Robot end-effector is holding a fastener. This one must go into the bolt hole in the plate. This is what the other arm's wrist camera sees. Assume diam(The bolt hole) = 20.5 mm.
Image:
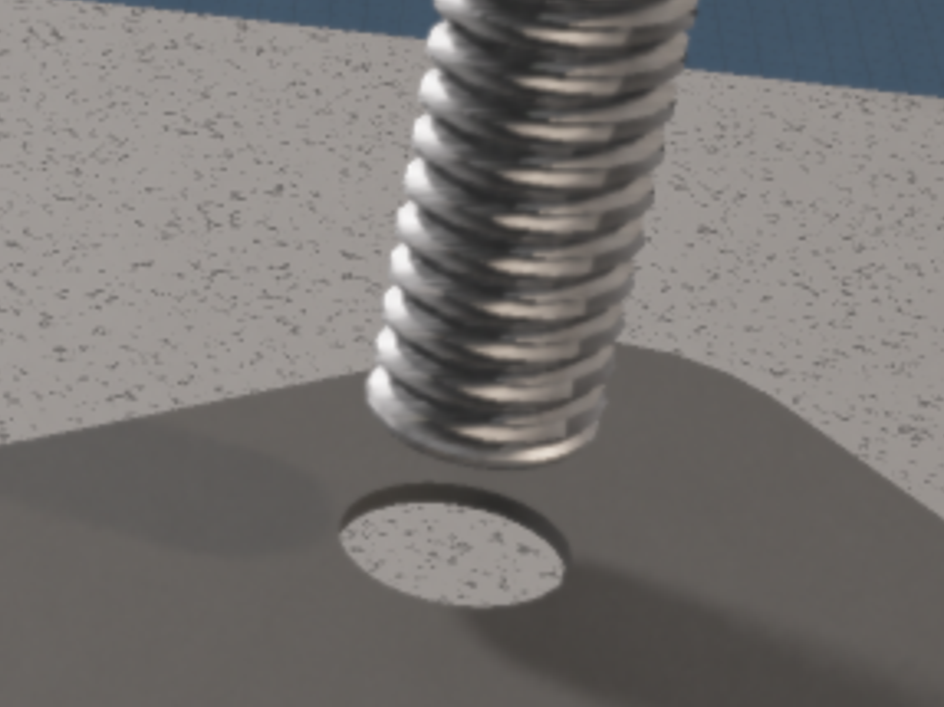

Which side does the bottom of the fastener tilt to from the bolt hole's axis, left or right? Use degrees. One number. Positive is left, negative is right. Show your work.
Bottom at [480, 415]
30 mm back along its center line: [552, 67]
If it were straight, that would be at [552, 67]
The difference has a component of 0.0 px right
At about 13.22 px/mm, that's 0.0 / 13.22 = 0.0 mm
Its rear end leans asin(0.0 / 30) = 0° that way
Final answer: 0
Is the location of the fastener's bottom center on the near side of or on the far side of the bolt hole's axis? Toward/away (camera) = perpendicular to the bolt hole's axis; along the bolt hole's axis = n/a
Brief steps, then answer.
Bottom at [480, 415], bolt hole at [455, 542]
Gap along the axis ≈ 14.7 mm
Pushed straight in, it lands at [449, 564]
Its miss has a component of 23.2 px to the near side
Scale that way ≈ 5.9 px/mm
Offset = 23.2 / 5.9 = 3.9 mm
Final answer: Near side
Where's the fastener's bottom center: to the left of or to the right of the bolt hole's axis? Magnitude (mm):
Left, 0.1 mm
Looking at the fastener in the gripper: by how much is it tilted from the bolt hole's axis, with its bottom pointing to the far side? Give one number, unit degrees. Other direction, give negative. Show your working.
Bottom at [480, 415]
30 mm back along its center line: [552, 67]
If it were straight, that would be at [552, 67]
The difference has a component of 0.0 px to the far side
At about 5.01 px/mm, that's 0.0 / 5.01 = 0.0 mm
Its rear end leans asin(0.0 / 30) = 0° that way
Final answer: 0
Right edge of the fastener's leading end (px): [587, 433]
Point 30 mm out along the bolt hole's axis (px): [521, 224]
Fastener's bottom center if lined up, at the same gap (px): [485, 393]
